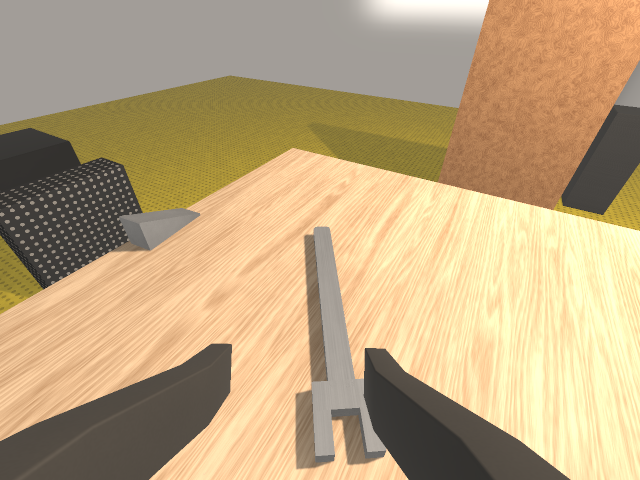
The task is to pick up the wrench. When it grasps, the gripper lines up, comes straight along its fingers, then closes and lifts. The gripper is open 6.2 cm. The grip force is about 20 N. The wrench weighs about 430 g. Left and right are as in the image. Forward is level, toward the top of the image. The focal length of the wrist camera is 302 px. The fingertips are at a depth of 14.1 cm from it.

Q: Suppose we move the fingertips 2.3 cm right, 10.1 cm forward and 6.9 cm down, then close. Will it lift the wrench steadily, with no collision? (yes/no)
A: yes

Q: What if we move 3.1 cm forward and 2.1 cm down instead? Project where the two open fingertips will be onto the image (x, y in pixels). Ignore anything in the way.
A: (249, 337) and (354, 340)

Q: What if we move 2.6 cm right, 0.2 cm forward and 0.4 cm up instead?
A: (287, 359) and (421, 363)

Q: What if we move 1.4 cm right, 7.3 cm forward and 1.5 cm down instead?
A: (279, 279) and (370, 282)

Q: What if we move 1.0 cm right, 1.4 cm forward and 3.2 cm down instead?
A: (263, 375) and (372, 378)
